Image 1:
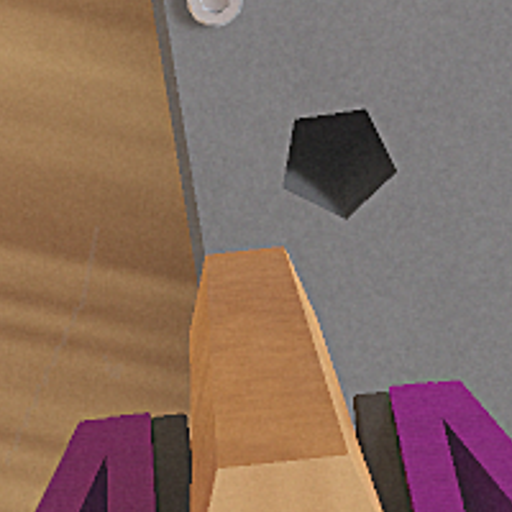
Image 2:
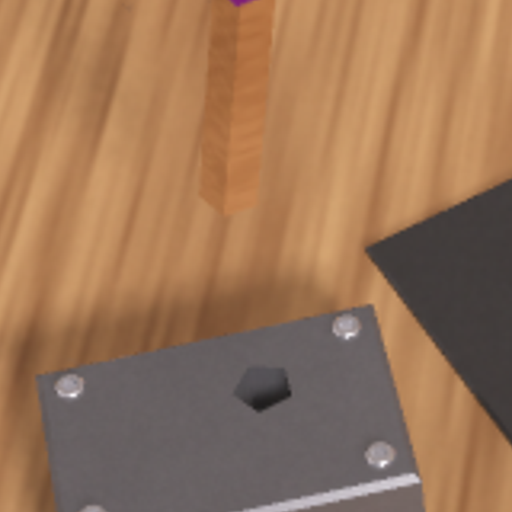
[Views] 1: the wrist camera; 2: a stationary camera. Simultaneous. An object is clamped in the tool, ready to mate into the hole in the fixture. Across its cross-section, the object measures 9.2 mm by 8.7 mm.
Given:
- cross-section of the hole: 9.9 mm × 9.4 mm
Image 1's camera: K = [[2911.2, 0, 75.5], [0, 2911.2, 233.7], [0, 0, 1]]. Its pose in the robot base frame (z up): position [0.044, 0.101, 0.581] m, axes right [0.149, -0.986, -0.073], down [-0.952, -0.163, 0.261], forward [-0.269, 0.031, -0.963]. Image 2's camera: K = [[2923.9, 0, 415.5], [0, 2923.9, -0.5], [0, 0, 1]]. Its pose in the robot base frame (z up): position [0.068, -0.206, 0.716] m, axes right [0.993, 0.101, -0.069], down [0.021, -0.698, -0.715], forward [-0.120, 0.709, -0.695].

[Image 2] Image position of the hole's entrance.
(263, 387)

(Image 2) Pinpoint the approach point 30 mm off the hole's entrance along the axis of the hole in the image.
(243, 268)

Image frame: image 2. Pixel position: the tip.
(229, 193)

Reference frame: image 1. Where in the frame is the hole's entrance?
(337, 161)

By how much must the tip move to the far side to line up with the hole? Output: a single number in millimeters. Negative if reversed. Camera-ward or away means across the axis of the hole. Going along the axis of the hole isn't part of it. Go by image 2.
-6.8

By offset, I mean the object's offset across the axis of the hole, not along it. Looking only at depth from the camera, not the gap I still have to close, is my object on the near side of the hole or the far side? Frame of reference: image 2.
It's on the far side.

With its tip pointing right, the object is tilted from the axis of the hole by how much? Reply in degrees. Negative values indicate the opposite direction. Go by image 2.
-9

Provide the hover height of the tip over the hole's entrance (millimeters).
40.2 mm

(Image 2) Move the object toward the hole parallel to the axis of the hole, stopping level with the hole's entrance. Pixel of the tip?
(257, 355)

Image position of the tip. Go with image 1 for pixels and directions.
(250, 303)

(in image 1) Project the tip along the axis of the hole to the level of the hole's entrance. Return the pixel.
(257, 171)

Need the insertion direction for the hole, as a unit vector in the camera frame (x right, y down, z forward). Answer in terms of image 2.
[0.07, 0.72, 0.70]

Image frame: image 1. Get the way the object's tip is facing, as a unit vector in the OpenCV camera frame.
[0.04, -0.10, 0.99]

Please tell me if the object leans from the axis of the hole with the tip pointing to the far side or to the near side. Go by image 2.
far side

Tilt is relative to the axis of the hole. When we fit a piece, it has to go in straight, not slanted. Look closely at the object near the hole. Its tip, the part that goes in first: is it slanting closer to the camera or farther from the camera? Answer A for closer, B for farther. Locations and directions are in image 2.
B

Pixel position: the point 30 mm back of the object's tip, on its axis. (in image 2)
(239, 63)

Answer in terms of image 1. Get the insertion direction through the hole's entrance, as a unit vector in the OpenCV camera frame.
[0.07, -0.26, 0.96]

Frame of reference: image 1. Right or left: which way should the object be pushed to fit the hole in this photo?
It should be pushed to the right.

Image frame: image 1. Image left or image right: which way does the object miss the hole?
Image left
